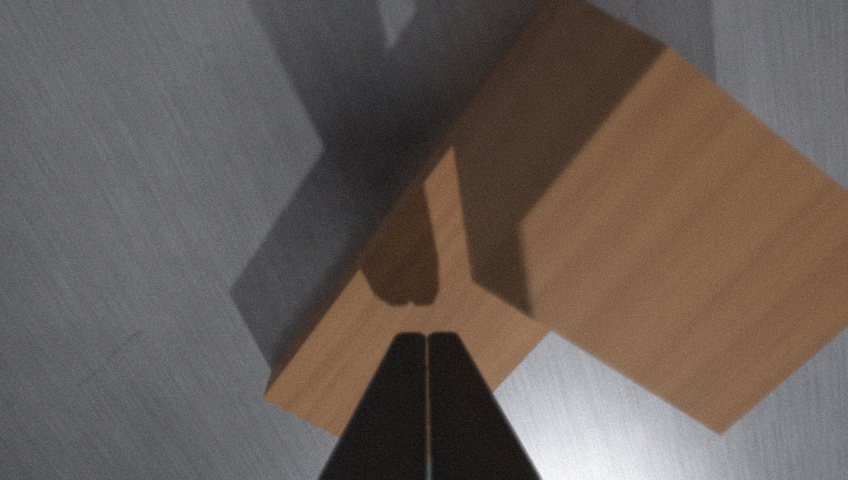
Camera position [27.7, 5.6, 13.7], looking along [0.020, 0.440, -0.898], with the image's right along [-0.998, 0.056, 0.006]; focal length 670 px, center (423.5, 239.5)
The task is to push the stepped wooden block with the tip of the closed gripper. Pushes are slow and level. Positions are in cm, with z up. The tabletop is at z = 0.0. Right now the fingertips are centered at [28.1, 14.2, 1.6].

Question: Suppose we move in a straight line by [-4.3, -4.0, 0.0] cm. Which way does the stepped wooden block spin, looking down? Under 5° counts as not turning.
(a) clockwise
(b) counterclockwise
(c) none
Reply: b

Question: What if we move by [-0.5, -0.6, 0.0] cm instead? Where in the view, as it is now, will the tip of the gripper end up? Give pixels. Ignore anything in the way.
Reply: [450, 324]

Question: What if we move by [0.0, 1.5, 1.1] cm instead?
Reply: [431, 436]

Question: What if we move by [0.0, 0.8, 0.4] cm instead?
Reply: [427, 388]

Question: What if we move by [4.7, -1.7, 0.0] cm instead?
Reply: [197, 291]
